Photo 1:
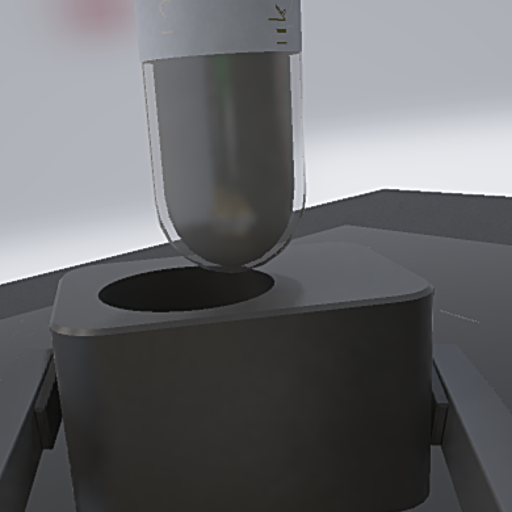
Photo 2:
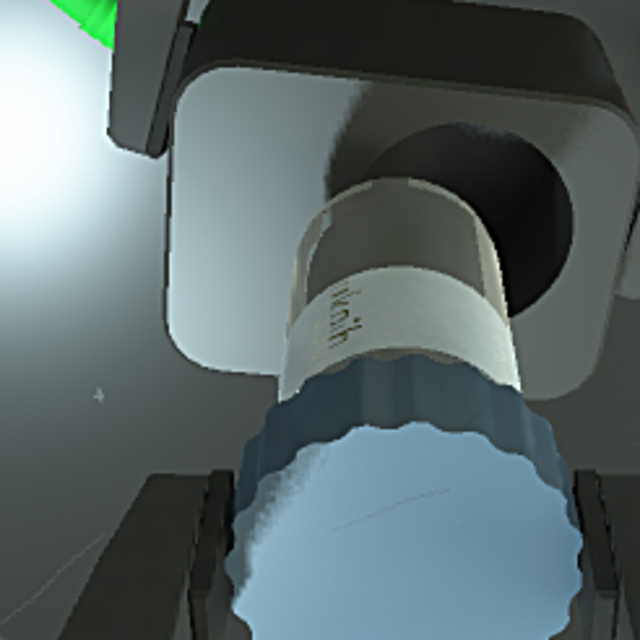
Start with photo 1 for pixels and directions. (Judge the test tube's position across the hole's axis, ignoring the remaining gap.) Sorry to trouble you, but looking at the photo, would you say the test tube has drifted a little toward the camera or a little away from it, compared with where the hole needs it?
away
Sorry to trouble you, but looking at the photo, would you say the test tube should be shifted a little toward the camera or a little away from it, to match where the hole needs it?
toward
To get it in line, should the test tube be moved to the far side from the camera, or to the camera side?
To the camera side, 1.9 mm.
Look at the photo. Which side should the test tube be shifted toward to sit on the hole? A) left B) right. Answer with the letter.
A
